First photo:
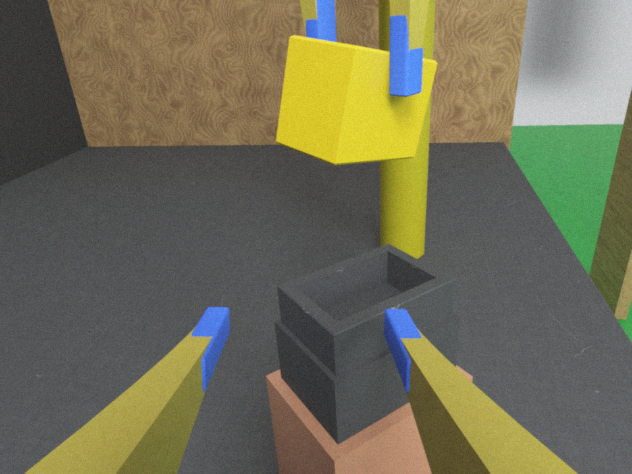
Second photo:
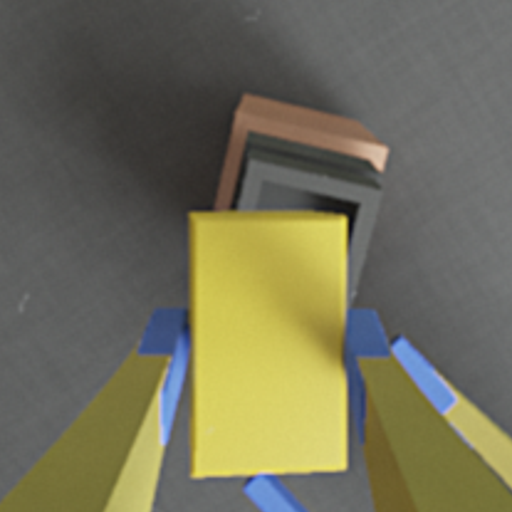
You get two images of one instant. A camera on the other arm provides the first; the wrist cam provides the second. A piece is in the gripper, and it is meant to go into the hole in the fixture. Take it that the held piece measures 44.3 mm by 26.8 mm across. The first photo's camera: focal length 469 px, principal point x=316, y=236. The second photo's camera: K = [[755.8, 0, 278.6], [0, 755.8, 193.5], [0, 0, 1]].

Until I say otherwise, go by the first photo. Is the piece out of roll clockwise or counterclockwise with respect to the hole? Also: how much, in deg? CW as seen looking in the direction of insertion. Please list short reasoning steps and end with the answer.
Across its leading end, its midline runs from x=322, y=142 to x=376, y=161
Matched to the hole, that would run from x=328, y=142 to x=370, y=161
So it's rolled about 13° counterclockwise
Final answer: Counterclockwise, 13 degrees
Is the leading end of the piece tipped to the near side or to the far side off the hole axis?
Near side
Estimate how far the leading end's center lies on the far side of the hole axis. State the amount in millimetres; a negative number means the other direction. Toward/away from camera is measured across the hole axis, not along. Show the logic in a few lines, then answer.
The first photo: leading end at x=348, y=151, hole at x=365, y=282
The second photo: leading end at x=251, y=314, hole at x=292, y=268
Let g be the gap along the axis, d the offset away from the first photo's camera, and s the offset to the right in the first photo
s ≈ -5.2 mm
In the first photo it looks 45.6 mm out along the axis: 0.85 g + 0.53 d + 0.01 s = 45.6
In the second photo it looks 8.8 mm out along the axis: 0.29 g - 0.79 d - 0.53 s = 8.8
Solving: g = 47.6 mm, d = 9.8 mm
Final answer: 9.8
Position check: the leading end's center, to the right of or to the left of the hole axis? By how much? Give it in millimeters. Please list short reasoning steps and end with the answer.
Leading end at x=348, y=151, hole at x=365, y=282
Gap along the axis ≈ 47.5 mm
Pushed straight in, it lands at x=351, y=268
Its miss has a component of 13.5 px left
Scale that way ≈ 2.61 px/mm
Offset = 13.5 / 2.61 = 5.2 mm
Final answer: Left, 5.2 mm
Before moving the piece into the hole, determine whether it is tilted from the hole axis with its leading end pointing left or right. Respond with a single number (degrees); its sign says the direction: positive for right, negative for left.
-12
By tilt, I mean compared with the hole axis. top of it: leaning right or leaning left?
right
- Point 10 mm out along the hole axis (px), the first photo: x=365, y=258
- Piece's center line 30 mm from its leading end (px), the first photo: x=365, y=61
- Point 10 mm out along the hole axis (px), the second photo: x=293, y=279
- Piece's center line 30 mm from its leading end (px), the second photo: x=267, y=340
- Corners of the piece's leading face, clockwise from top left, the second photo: x=192, y=215, x=308, y=215, x=308, y=410, x=192, y=414
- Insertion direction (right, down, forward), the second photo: [-0.01, -0.20, 0.98]
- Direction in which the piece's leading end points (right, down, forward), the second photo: [-0.13, 0.00, 0.99]
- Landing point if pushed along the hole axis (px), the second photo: x=255, y=253
